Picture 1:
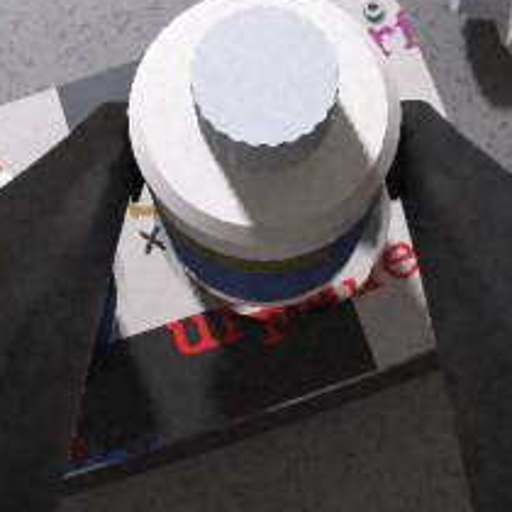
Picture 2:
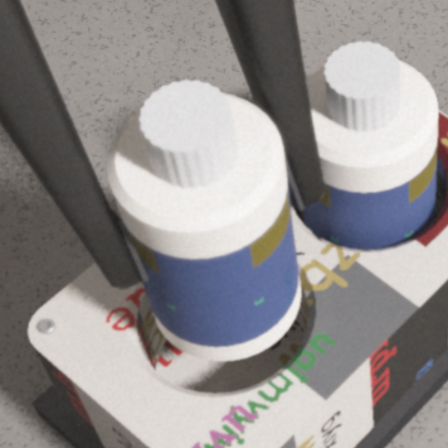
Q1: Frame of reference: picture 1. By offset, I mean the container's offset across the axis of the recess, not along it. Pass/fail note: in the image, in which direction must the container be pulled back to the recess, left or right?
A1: Right
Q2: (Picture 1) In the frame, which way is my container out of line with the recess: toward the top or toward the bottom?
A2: bottom
